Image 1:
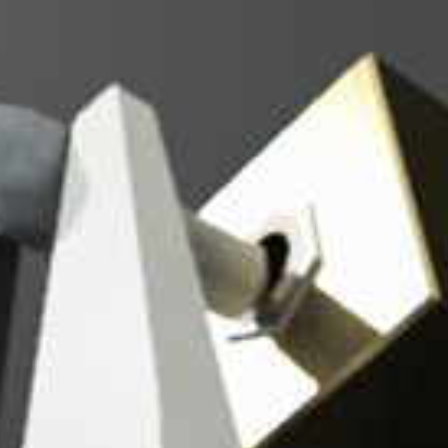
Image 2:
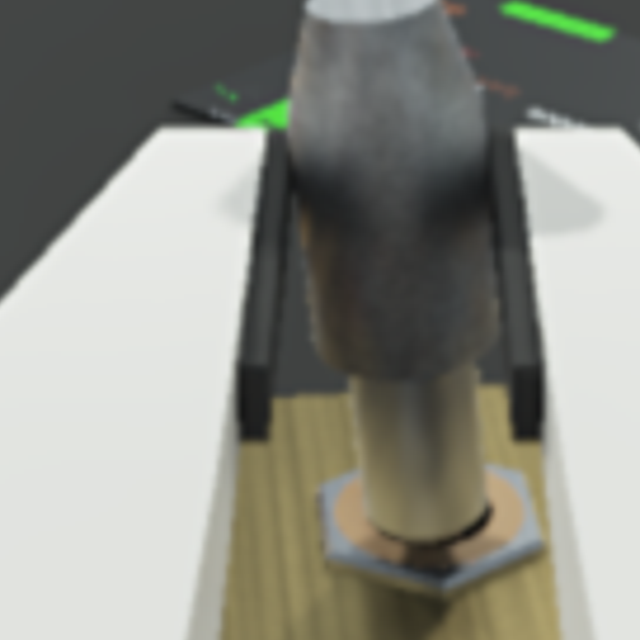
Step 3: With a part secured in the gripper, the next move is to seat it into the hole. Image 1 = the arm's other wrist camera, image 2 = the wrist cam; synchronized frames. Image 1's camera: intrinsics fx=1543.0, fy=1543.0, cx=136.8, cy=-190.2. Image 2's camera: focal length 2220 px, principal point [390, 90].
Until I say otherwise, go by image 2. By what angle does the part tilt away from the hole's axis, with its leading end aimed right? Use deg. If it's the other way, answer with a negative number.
6

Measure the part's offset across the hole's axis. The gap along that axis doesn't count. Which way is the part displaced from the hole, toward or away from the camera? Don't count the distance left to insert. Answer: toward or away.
toward

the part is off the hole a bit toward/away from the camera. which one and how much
toward, 3.4 mm

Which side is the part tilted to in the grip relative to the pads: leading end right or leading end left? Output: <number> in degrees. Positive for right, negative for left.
6

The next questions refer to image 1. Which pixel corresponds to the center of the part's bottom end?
[251, 287]

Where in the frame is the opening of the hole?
[263, 268]

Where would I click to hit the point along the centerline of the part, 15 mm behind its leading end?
[130, 227]

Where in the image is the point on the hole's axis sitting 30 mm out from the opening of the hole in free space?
[38, 131]

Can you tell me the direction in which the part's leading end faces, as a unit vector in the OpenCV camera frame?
[0.83, 0.48, 0.27]

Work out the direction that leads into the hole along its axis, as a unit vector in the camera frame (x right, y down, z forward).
[0.78, 0.55, 0.31]

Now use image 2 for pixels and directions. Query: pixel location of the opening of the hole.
[429, 510]

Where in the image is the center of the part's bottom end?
[427, 517]

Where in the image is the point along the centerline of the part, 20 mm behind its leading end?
[398, 248]

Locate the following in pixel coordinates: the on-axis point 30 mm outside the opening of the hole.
[432, 103]

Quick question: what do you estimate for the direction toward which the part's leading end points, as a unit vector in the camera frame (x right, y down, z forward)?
[0.10, 0.92, 0.38]

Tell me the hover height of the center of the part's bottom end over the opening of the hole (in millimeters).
1.7 mm

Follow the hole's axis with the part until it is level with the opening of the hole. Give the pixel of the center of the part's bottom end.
[427, 539]

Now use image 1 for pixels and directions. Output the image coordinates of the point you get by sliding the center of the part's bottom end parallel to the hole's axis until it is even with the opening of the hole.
[263, 294]

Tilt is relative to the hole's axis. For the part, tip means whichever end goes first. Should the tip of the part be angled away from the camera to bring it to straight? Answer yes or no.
yes

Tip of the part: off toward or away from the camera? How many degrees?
Toward, 4°
